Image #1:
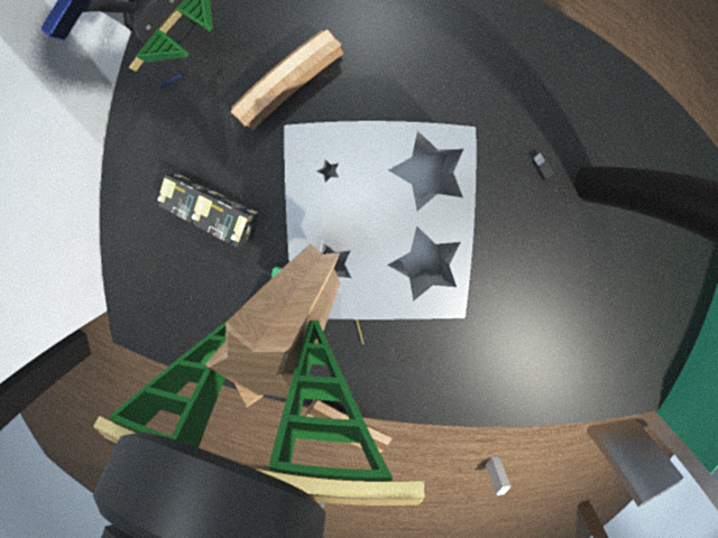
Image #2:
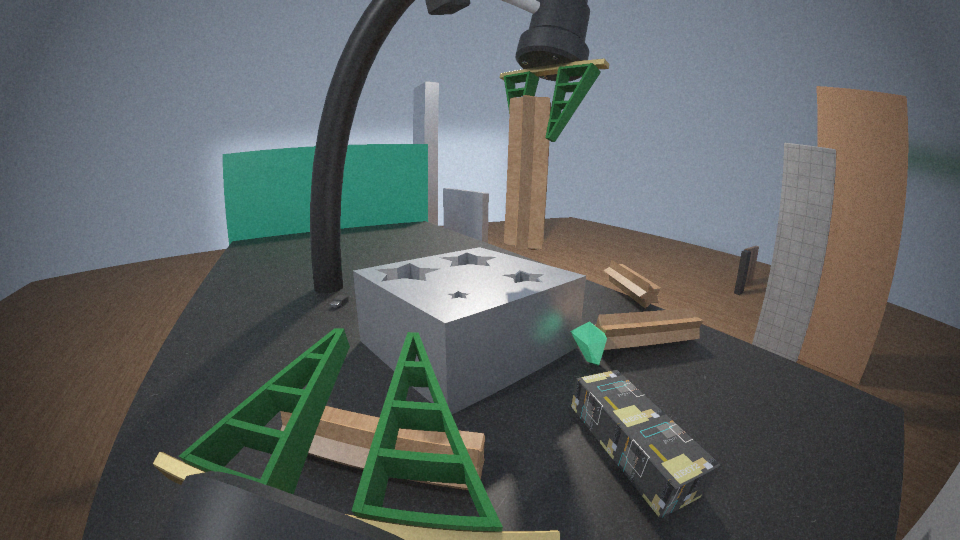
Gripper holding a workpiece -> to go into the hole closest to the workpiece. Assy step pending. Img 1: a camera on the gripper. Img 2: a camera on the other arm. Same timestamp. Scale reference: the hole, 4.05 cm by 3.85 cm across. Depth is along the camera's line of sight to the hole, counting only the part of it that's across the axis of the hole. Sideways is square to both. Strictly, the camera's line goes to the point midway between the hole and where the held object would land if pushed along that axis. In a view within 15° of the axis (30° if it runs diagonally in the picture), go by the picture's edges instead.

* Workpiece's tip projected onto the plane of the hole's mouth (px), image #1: (325, 257)
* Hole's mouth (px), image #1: (331, 264)
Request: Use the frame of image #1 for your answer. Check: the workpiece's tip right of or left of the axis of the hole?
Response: Left
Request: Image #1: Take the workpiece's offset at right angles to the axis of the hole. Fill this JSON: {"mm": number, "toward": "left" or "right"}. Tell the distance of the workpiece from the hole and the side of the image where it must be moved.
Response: {"mm": 7.6, "toward": "right"}
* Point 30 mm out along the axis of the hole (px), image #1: (326, 275)
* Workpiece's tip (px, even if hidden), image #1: (319, 267)
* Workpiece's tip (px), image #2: (525, 245)
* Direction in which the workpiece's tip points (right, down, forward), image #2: [-0.03, 0.95, 0.30]
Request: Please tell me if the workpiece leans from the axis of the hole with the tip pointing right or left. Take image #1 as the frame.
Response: Right
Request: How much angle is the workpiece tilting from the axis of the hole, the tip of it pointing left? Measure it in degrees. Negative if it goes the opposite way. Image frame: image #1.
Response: -1.5
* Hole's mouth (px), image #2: (524, 276)
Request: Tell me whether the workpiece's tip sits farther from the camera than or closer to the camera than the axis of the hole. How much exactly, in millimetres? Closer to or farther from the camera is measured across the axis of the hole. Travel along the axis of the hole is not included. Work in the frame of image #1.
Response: 4.1 mm closer
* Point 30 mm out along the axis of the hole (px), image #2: (526, 246)
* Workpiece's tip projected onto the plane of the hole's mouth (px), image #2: (523, 279)
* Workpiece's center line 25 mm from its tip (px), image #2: (526, 218)
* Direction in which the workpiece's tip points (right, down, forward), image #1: [0.06, -0.28, 0.96]
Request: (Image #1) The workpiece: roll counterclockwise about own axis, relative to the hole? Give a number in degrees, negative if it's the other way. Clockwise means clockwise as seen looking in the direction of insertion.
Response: 0.0
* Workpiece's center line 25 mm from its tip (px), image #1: (312, 277)
